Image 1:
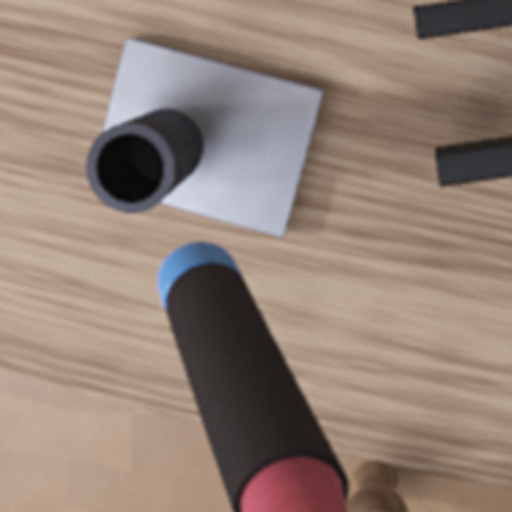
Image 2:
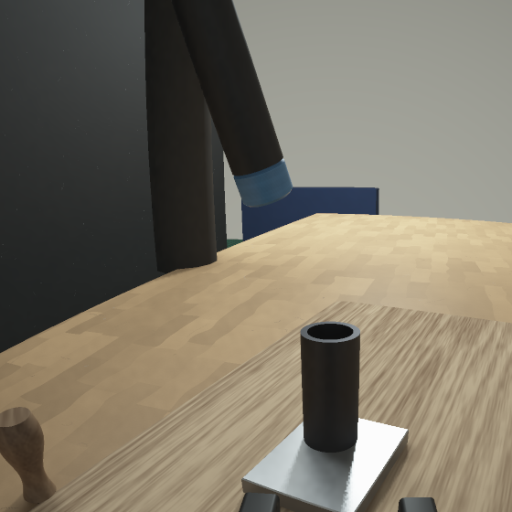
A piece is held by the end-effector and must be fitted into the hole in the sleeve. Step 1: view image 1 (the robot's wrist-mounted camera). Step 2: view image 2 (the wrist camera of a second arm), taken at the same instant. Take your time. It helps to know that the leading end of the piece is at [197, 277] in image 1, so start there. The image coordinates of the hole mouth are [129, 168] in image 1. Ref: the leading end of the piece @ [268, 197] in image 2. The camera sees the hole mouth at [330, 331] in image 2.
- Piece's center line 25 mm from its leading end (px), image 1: [223, 341]
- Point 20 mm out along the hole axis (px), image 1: [109, 181]
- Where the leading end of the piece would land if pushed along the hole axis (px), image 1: [230, 225]
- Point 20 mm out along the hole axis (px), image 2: [330, 277]
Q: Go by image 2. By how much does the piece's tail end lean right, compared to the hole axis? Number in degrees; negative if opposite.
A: -16
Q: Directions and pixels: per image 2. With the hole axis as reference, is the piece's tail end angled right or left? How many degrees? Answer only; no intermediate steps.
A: 16 degrees left
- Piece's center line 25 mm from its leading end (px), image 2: [241, 117]
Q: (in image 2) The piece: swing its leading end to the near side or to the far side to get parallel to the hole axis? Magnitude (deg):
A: 15 degrees to the near side
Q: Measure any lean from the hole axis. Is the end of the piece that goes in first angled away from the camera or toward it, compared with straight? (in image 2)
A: away
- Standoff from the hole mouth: 49.8 mm
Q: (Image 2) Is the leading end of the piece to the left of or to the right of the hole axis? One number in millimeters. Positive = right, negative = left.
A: -19.1
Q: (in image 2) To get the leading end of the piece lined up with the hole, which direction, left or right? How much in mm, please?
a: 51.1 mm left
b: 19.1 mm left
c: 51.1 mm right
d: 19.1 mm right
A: d
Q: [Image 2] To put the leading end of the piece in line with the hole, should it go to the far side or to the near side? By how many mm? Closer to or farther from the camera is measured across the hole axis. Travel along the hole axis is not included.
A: 19.8 mm to the far side
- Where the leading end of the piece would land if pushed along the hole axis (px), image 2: [274, 354]
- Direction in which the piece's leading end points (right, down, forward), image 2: [0.25, 0.78, 0.57]
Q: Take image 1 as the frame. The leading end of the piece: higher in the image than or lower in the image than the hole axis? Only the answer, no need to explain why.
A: Lower
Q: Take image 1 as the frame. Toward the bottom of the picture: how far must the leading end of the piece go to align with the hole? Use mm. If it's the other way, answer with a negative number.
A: -13.5
